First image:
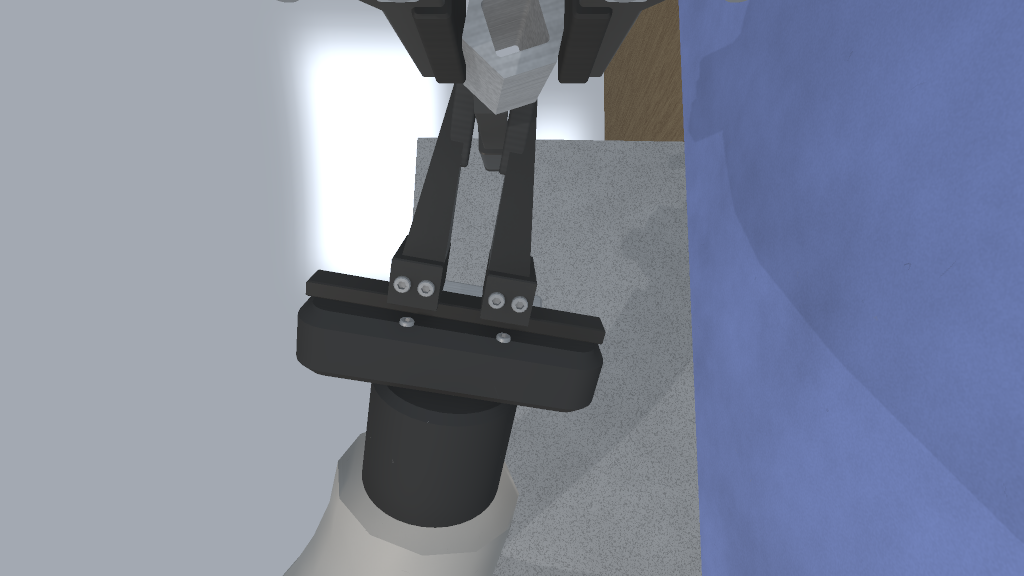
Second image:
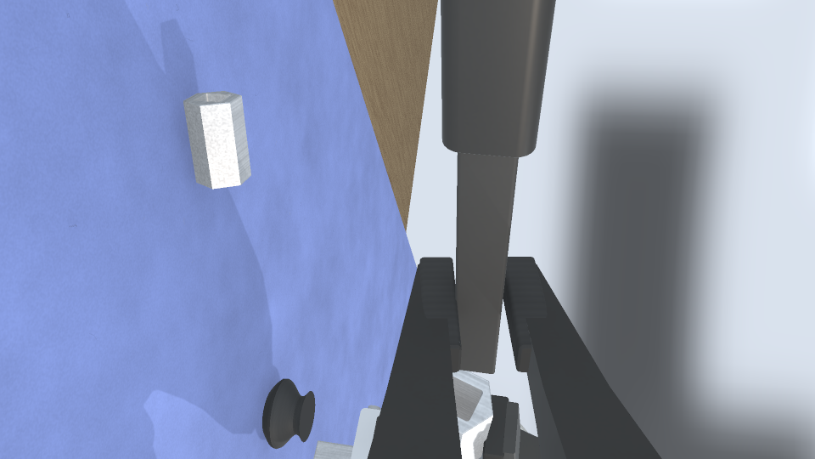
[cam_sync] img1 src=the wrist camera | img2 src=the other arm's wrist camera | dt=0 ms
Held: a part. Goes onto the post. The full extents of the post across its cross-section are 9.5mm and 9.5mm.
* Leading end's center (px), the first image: (504, 72)
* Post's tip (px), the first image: (490, 95)
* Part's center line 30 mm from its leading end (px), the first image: (515, 21)
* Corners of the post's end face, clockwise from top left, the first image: (473, 77), (507, 77), (507, 113), (473, 113)
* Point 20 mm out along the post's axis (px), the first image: (488, 75)
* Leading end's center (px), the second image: (459, 398)
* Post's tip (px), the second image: (476, 354)
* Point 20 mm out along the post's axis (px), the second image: (473, 392)
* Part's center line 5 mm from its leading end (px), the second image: (458, 406)
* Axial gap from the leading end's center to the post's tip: 23.8 mm
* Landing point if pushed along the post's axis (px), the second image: (460, 353)
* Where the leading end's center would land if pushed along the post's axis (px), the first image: (504, 97)

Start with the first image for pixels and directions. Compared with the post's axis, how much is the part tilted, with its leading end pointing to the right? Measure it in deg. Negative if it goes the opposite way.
-4

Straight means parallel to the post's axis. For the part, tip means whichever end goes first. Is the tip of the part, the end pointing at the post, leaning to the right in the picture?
No

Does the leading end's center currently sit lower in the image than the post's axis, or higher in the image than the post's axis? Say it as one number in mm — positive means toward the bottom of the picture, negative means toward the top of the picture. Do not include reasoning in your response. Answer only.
0.4

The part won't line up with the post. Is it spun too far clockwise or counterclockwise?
It's spun 18° too far counterclockwise.

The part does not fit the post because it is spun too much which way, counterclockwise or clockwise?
counterclockwise

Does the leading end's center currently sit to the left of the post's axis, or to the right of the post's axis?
Right

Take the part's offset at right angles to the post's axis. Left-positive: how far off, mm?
-3.7 mm

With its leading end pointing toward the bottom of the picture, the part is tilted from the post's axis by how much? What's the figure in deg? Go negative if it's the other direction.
0

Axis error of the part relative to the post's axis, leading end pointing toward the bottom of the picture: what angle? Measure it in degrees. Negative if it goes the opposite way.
0

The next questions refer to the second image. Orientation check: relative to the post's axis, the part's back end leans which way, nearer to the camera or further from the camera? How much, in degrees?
Further, 1°
